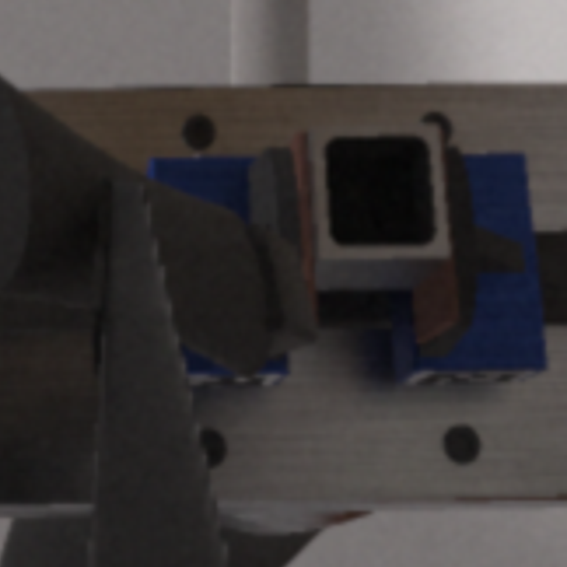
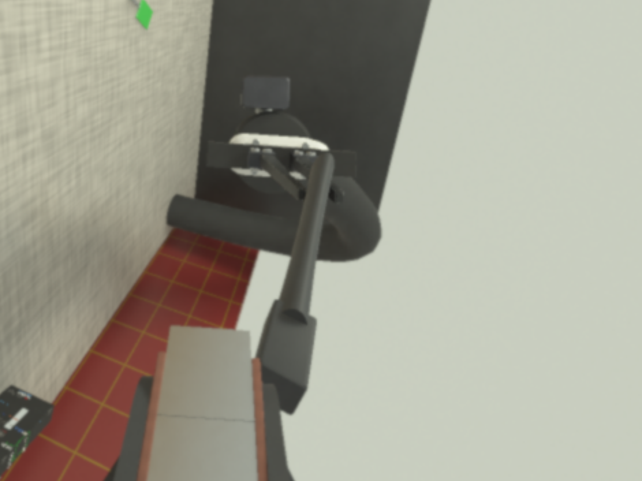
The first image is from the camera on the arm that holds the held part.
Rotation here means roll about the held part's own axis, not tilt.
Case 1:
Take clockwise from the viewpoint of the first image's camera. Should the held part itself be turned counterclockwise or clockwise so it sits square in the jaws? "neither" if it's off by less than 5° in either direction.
clockwise

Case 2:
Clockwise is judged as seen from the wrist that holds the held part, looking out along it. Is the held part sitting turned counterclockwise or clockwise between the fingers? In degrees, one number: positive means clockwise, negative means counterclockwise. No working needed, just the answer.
-11

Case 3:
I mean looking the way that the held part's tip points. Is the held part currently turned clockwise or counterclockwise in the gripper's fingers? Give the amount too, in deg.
counterclockwise, 11°

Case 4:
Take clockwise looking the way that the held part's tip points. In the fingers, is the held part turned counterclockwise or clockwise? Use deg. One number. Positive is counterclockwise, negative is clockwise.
11
